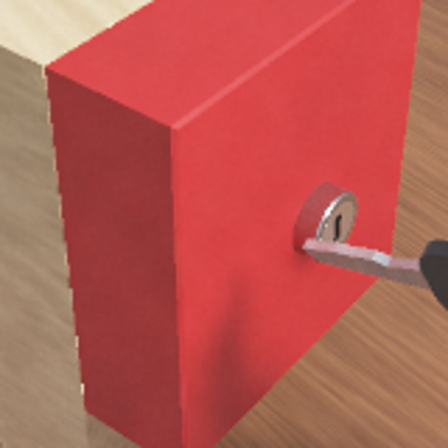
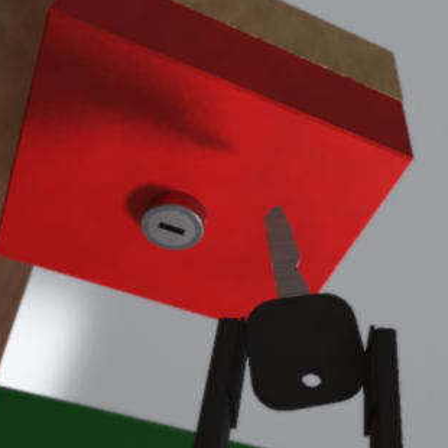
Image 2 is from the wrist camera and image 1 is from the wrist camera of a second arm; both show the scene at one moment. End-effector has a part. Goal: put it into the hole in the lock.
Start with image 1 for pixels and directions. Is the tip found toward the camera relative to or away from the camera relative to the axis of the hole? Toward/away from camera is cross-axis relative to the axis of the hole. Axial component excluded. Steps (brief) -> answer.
Image 1: tip at (307, 245), hole at (337, 228)
Image 2: tip at (277, 208), hole at (171, 228)
Let g be the gap along the axis, d the offset away from image 1's camera, and s the offset downward in image 1
s ≈ 5.9 mm
In image 1 it looks -3.7 mm out along the axis: 0.92 g + 0.39 d = -3.7
In image 2 it looks 23.3 mm across the axis (right is positive): -0.79 d - 0.62 s = 23.3
Solving: g = 10.4 mm, d = -34.1 mm
Final answer: Toward
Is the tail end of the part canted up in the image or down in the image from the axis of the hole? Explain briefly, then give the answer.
Tip at (307, 245)
20 mm back along its center line: (397, 267)
If it were straight, that would be at (395, 290)
The difference has a component of 21.0 px up in the image
At about 5.44 px/mm, that's 21.0 / 5.44 = 3.9 mm
Its tail end leans asin(3.9 / 20) = 11° that way, so its tip points down in the image
Final answer: Up
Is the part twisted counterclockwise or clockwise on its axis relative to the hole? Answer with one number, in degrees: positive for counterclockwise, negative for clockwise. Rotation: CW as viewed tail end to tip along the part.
23
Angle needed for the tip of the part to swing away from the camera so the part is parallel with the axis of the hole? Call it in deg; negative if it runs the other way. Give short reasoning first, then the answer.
If it were straight, the part would be seen about 66° from end-on
It's seen about 58° from end-on
Its tail end leans 66 - 58 = 8° toward the camera, so its tip points away from the camera
Final answer: -8
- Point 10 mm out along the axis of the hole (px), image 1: (375, 247)
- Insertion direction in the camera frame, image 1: [-0.81, -0.39, 0.44]
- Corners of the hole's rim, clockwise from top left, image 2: (160, 221), (185, 230), (183, 235), (157, 227)
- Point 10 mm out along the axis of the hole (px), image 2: (164, 254)
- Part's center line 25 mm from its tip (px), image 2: (294, 292)
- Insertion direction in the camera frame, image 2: [-0.01, -0.59, 0.81]
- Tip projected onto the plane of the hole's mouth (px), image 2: (279, 182)
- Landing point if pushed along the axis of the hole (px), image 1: (263, 223)
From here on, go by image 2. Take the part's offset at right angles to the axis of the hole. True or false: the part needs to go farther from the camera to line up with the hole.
True
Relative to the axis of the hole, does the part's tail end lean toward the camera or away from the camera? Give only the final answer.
Away
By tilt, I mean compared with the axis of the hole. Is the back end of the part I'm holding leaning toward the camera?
No.
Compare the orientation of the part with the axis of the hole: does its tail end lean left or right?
Right
